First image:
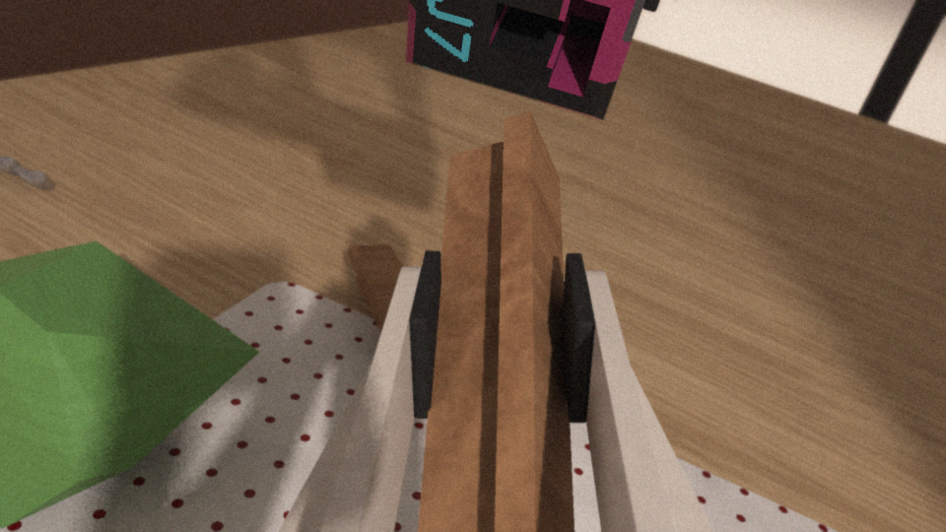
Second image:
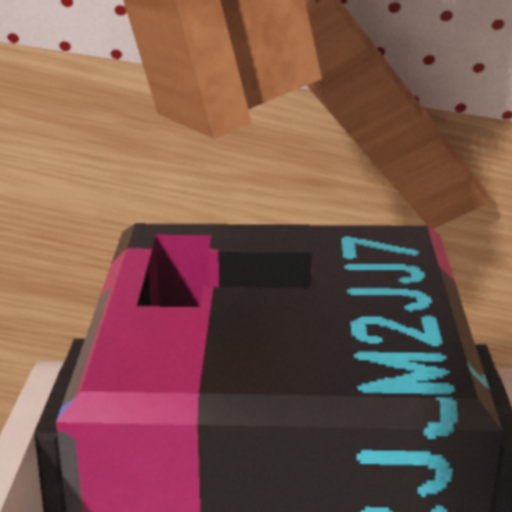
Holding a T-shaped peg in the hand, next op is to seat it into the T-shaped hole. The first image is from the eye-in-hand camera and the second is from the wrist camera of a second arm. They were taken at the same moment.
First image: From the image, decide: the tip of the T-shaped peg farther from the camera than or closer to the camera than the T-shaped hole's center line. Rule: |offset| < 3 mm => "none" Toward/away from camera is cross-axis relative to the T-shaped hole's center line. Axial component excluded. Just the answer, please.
farther

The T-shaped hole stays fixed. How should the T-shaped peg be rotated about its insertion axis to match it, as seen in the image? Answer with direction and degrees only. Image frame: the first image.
clockwise 29 degrees

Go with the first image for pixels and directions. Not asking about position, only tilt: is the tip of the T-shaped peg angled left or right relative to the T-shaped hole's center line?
left

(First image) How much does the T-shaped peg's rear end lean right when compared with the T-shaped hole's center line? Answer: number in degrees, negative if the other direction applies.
14
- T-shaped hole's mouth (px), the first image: (544, 40)
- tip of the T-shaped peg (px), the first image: (501, 157)
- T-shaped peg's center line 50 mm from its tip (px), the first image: (494, 406)
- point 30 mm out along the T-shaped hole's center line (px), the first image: (499, 151)
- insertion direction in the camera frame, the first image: [0.28, -0.75, 0.60]
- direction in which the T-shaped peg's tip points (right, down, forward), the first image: [0.04, -0.79, 0.61]
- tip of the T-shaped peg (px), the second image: (246, 99)
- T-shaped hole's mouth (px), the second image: (229, 269)
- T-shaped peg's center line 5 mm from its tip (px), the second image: (236, 59)
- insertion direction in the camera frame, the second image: [0.01, 0.85, 0.52]
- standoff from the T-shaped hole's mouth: 14.7 mm
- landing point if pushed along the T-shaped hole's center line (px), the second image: (246, 214)
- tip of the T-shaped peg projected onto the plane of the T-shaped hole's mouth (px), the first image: (520, 107)

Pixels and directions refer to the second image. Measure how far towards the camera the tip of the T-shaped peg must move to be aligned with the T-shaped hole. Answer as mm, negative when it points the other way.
16.2

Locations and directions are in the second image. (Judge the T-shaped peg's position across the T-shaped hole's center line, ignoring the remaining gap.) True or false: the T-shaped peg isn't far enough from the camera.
False

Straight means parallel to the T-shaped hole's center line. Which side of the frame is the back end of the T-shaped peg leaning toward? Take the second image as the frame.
Left

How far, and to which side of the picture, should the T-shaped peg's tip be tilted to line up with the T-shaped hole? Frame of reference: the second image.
14° to the left
